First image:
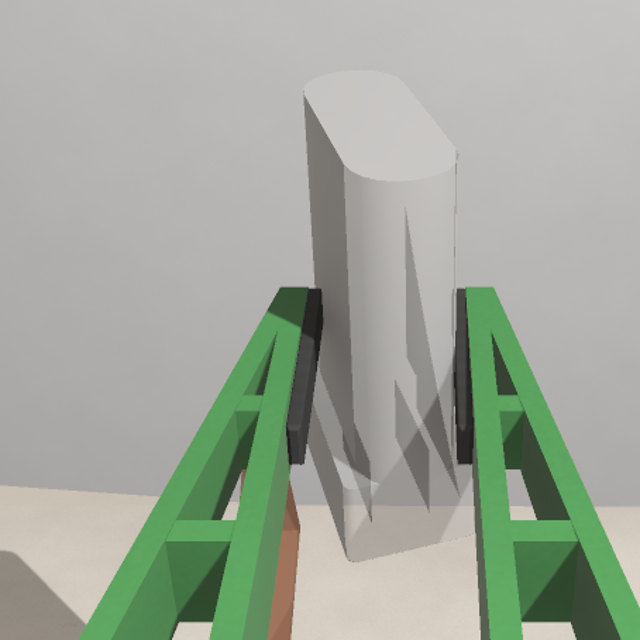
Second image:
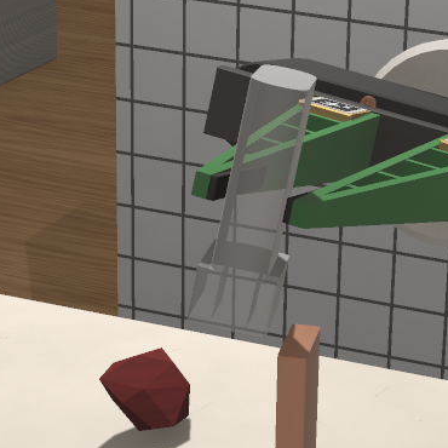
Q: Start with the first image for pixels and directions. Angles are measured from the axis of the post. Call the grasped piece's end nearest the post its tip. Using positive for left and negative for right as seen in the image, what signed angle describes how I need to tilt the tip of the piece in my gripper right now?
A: 6°
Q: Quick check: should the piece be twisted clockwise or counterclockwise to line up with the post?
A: clockwise
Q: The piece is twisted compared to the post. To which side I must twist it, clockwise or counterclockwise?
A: Clockwise
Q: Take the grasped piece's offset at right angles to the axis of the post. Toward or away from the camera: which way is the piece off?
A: Away from the camera
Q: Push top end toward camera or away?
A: away
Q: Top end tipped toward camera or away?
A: toward
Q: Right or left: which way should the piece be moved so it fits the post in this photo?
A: left
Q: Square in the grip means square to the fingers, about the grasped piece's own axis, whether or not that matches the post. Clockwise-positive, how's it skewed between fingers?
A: -18°
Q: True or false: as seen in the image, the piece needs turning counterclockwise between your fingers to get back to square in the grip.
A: False
